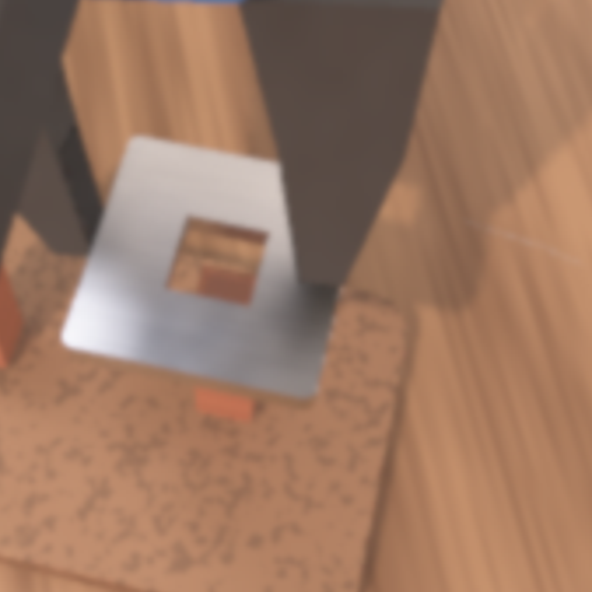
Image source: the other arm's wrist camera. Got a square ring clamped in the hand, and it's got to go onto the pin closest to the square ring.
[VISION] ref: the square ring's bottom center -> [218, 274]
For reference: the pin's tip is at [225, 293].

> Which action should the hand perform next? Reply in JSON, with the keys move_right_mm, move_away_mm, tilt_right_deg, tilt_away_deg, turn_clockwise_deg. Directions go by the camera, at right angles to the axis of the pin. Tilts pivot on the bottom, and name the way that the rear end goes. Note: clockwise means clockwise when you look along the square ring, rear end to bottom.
{"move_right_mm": 1.3, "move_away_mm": -0.6, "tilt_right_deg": 0, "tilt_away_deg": 0, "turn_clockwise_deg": 0}
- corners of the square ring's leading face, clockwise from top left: [133, 150], [362, 196], [313, 413], [63, 357]
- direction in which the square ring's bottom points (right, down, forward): [0.01, 0.52, 0.85]
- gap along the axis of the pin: 7.2 mm
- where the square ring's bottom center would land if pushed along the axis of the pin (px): [219, 290]
